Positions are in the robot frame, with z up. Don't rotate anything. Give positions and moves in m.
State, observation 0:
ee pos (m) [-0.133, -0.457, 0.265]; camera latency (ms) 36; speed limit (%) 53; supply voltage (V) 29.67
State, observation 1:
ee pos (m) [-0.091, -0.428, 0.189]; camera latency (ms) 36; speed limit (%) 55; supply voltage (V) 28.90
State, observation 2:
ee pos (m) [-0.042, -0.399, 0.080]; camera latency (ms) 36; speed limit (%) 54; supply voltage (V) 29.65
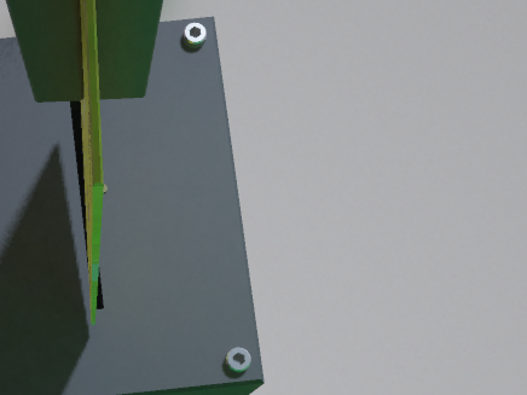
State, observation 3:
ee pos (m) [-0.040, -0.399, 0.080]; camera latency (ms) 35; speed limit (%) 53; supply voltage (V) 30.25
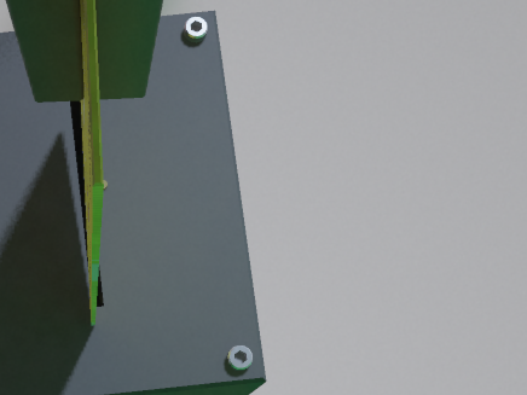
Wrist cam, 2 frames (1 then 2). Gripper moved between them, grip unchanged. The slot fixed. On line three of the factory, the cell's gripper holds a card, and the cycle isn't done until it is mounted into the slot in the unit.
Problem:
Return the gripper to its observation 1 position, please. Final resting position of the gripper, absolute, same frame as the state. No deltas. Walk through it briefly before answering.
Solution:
Now at [-0.040, -0.399, 0.080]
Move by [-0.051, -0.029, 0.109]
x: -0.040 - 0.051 = -0.091
y: -0.399 - 0.029 = -0.428
z: 0.080 + 0.109 = 0.189
Answer: [-0.091, -0.428, 0.189]
